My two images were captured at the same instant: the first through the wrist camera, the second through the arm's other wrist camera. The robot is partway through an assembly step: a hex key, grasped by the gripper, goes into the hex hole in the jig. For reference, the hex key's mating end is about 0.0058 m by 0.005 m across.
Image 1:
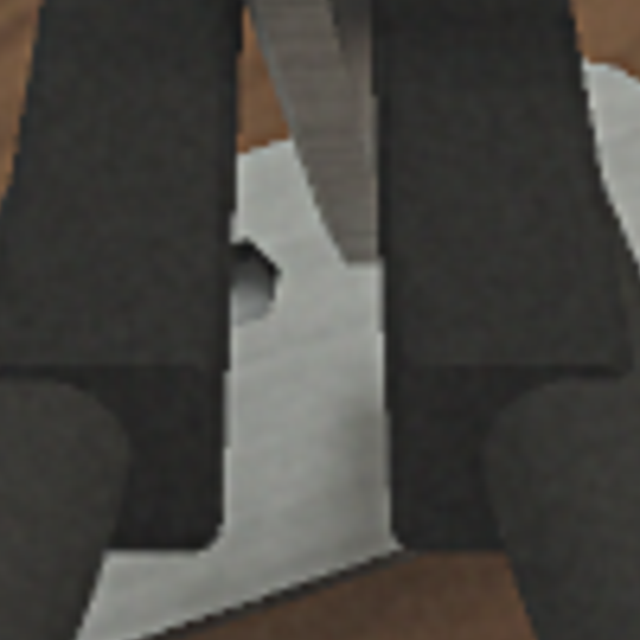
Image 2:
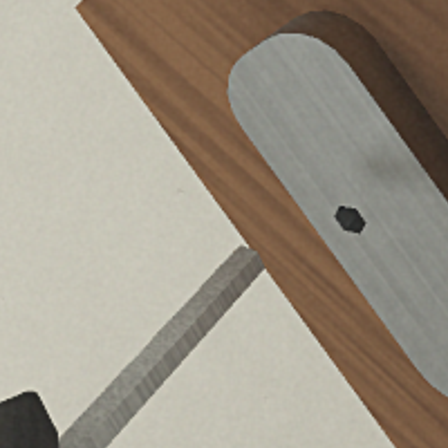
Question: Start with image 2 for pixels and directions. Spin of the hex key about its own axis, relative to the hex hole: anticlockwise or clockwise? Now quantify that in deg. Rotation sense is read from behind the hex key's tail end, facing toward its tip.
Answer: Clockwise, 16.4°
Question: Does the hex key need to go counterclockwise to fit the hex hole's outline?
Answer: Yes
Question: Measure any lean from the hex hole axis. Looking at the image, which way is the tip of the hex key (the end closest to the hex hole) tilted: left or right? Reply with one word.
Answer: left
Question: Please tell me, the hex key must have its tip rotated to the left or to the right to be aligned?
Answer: To the right.
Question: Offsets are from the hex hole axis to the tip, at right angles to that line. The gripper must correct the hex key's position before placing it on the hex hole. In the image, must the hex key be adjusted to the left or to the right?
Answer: To the right
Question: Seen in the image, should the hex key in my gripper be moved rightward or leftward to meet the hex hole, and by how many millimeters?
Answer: Rightward, 7.0 mm
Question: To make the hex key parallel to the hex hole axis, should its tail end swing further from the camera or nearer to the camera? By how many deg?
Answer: Nearer, 0.4°
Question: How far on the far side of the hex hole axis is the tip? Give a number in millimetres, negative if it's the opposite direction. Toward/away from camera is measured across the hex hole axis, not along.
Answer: -6.7
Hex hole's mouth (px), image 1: (238, 283)
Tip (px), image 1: (369, 221)
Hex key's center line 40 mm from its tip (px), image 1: (321, 45)
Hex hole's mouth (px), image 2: (350, 219)
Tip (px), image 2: (249, 258)
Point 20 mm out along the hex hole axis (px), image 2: (287, 285)
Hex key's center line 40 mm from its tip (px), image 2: (85, 439)
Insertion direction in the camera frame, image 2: [0.69, -0.52, 0.51]
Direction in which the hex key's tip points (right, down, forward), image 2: [0.66, -0.55, 0.51]
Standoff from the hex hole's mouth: 26.5 mm
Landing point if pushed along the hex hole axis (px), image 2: (338, 171)
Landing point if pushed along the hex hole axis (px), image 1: (376, 308)
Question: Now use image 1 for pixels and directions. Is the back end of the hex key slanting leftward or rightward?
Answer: It slants leftward.
